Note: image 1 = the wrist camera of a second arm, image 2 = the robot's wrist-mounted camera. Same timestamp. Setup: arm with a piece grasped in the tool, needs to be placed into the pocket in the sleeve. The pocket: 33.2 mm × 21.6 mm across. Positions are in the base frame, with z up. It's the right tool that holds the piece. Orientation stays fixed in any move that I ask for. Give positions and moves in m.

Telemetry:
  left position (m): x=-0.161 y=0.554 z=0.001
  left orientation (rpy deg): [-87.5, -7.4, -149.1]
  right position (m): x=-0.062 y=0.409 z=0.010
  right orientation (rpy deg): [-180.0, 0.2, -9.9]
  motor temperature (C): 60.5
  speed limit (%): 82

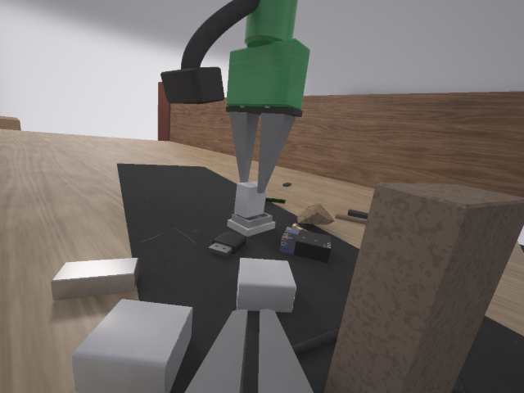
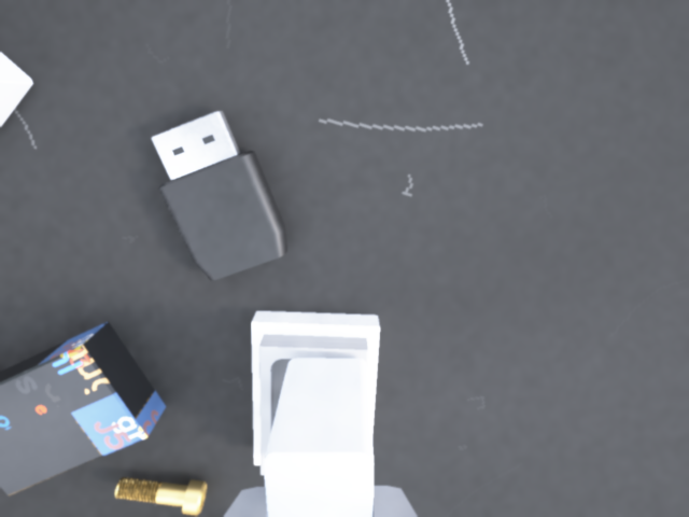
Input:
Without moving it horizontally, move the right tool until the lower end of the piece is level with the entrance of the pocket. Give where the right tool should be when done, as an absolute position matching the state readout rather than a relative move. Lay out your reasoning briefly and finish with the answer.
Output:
Now at x=-0.062 y=0.409 z=0.010
Move by x=0.000 y=0.000 z=-0.001
x: -0.062 + 0.000 = -0.062
y: 0.409 + 0.000 = 0.409
z: 0.010 - 0.001 = 0.009
Final answer: x=-0.062 y=0.409 z=0.009
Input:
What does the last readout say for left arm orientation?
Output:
[-87.5, -7.4, -149.1]
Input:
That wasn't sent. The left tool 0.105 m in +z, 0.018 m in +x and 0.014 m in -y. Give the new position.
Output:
x=-0.143 y=0.540 z=0.106
